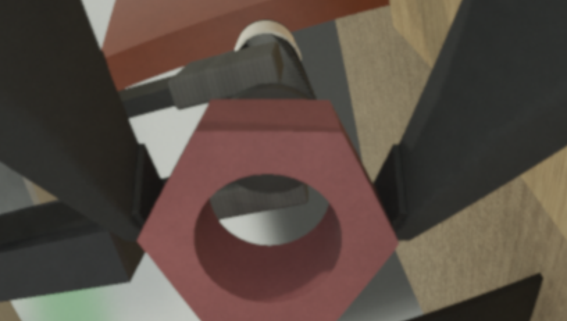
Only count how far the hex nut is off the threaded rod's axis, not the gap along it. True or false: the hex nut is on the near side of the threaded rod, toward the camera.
False
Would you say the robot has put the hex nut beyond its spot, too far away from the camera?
Yes
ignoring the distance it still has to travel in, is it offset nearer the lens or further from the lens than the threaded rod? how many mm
further from the lens, 10.0 mm
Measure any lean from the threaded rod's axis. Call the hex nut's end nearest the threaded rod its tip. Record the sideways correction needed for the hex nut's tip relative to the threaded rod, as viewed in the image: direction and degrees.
Left, 1.6°
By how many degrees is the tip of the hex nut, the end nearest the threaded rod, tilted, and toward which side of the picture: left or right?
1.6° to the right
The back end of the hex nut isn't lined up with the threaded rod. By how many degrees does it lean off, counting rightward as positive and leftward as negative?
-1.6°
